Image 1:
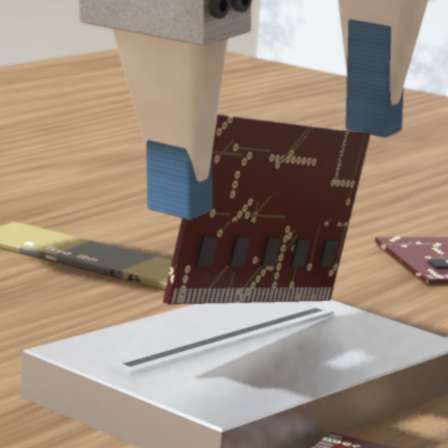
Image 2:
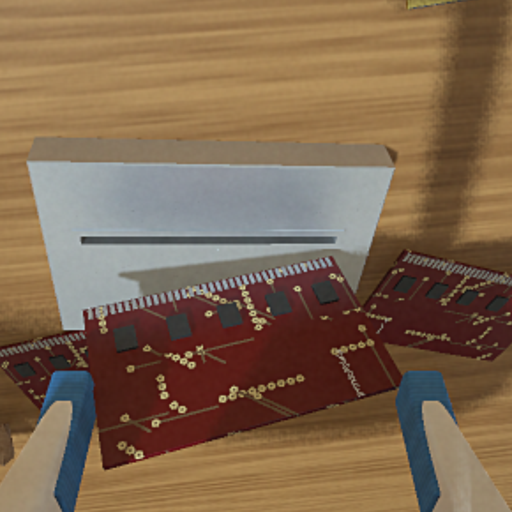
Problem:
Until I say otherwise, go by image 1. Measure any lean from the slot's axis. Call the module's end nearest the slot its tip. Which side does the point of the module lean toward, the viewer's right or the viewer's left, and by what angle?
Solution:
The viewer's left, 8°
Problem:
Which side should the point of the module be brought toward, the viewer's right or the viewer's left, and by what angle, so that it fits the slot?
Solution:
The viewer's right, 8°
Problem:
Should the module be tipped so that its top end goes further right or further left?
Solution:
left
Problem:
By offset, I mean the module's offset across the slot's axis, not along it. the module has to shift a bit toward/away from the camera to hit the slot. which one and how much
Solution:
away, 4.3 mm
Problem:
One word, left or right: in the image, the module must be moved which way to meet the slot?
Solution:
left
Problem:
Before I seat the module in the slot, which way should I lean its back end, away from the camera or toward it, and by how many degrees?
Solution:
Toward the camera, by 8 degrees.
